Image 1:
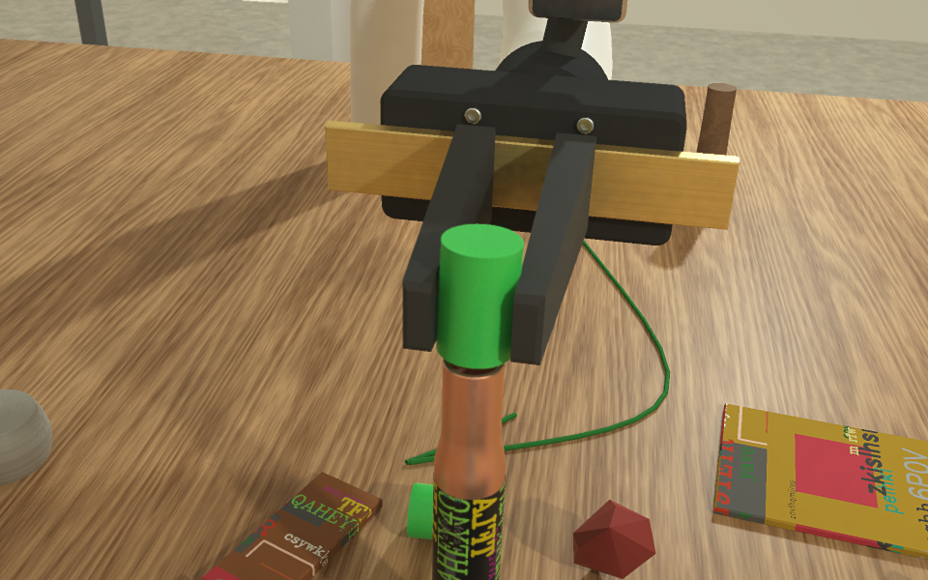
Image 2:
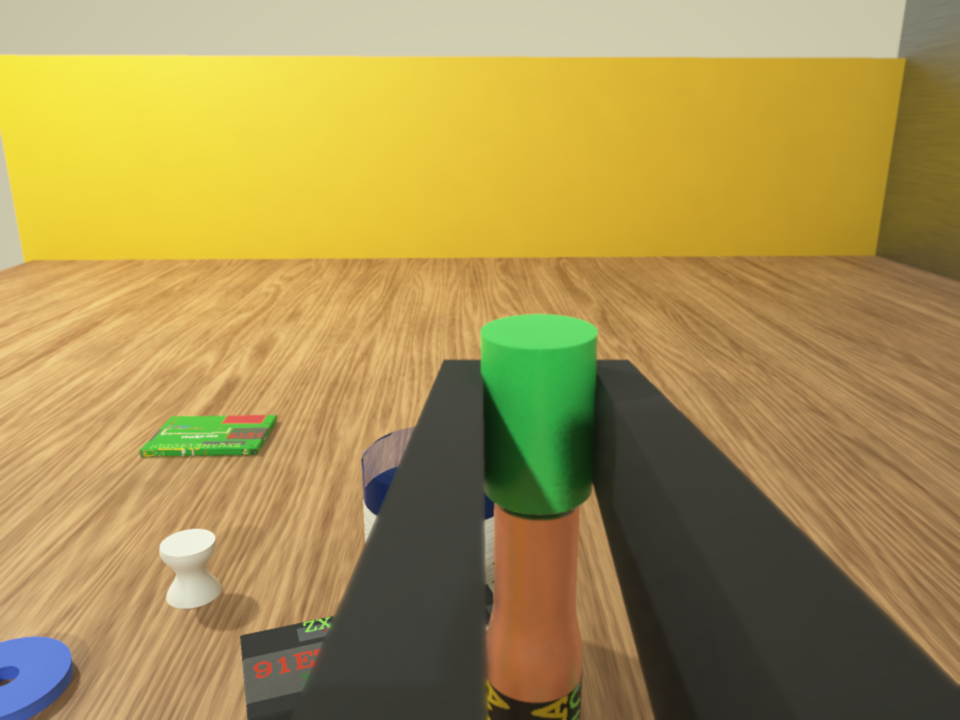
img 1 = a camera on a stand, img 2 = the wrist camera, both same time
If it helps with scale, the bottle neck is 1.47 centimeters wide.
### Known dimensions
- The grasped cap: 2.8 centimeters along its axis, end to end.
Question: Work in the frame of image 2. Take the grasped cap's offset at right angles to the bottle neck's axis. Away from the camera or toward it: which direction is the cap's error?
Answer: Toward the camera.
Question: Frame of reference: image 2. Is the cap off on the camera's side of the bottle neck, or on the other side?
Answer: the camera's side
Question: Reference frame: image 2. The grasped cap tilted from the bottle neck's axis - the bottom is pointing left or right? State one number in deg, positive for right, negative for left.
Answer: 1
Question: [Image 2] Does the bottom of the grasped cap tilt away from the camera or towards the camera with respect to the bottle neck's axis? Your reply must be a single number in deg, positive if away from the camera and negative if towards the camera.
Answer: 2
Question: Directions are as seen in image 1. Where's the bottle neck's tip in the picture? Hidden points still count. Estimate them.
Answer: (473, 360)
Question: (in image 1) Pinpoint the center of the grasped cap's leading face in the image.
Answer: (475, 348)
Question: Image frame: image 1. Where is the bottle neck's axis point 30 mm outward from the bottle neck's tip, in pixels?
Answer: (478, 245)
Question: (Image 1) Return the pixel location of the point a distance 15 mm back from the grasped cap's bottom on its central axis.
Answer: (478, 291)
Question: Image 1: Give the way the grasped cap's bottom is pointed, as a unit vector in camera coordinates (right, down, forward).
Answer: [-0.05, 0.89, 0.46]
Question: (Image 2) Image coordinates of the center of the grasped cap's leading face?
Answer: (537, 487)
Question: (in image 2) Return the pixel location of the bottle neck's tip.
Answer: (537, 497)
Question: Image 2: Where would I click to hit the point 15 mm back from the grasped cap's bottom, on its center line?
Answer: (538, 405)
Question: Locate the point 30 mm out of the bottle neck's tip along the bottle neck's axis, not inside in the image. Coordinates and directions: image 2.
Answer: (541, 328)
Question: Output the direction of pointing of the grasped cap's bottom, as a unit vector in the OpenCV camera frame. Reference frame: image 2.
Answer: [0.02, 0.94, 0.34]
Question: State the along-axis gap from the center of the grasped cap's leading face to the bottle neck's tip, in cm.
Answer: 0.26
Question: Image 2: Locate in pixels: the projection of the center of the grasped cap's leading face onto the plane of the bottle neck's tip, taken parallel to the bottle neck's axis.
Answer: (537, 500)
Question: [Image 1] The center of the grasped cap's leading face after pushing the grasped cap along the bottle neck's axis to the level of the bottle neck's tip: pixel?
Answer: (474, 357)
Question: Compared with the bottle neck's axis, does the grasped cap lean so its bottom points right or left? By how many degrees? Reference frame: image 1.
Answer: 2° left
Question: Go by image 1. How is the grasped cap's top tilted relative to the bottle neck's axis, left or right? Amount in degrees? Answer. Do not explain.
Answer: 2° right
